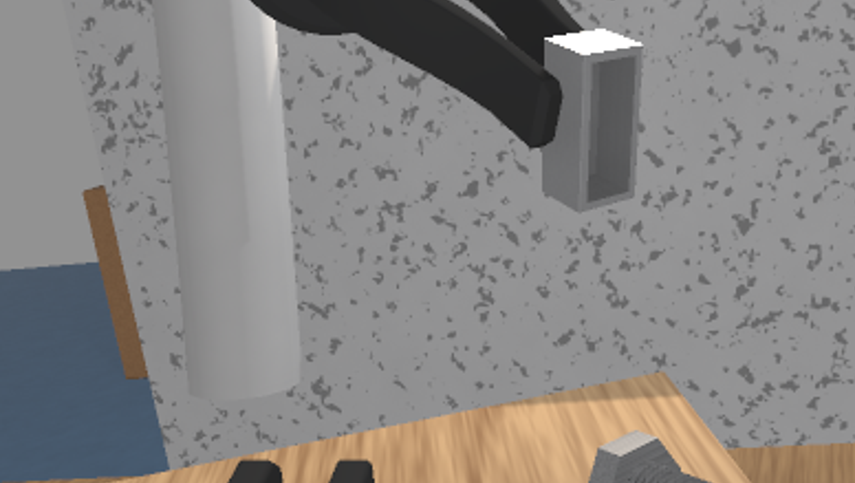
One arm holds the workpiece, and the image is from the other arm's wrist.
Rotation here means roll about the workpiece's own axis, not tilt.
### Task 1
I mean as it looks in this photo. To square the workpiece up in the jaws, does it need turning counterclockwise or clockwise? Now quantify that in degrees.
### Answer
clockwise, 4 degrees
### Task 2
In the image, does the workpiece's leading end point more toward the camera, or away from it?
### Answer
toward
